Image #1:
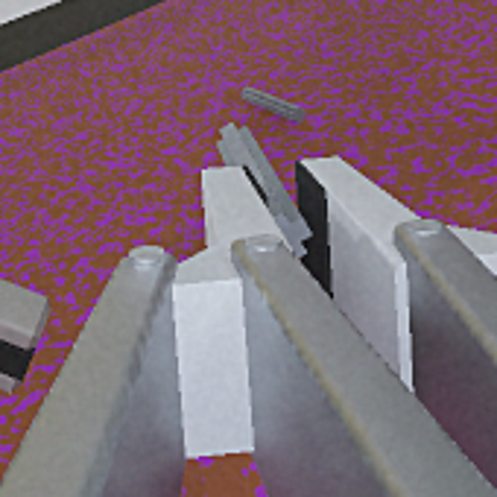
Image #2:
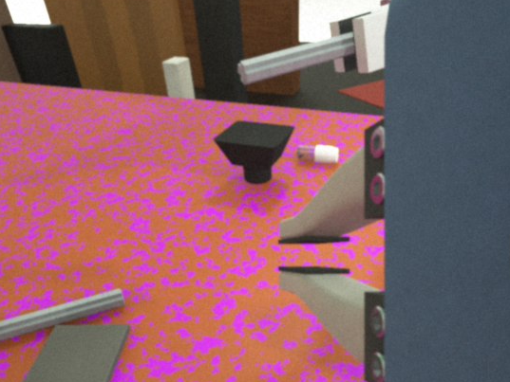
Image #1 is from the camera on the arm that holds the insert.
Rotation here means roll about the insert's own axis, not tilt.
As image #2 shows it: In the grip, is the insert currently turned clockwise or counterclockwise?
Clockwise

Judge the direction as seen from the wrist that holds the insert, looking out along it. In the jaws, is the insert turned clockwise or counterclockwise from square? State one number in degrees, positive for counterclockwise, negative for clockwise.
27
